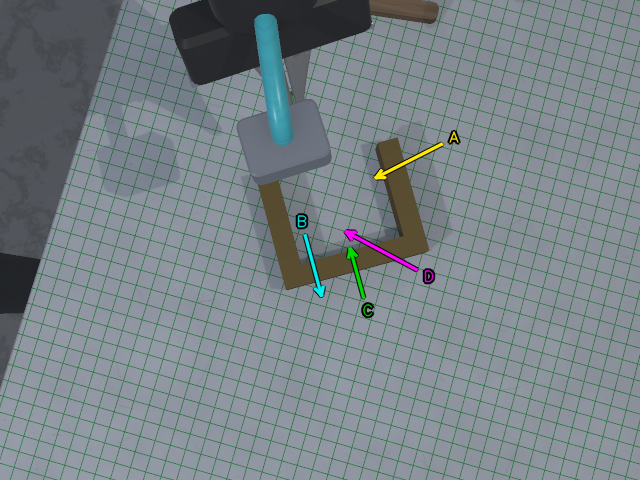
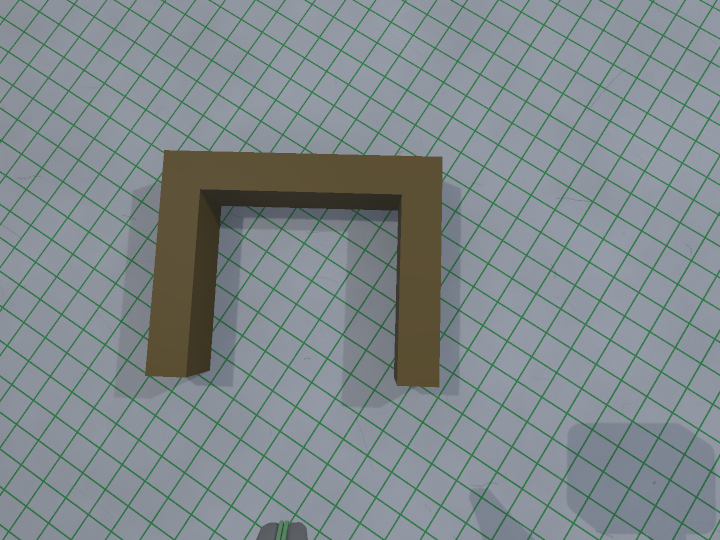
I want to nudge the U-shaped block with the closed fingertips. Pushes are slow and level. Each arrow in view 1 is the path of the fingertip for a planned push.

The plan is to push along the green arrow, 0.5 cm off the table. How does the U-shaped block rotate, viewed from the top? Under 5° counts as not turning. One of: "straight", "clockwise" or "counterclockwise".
straight
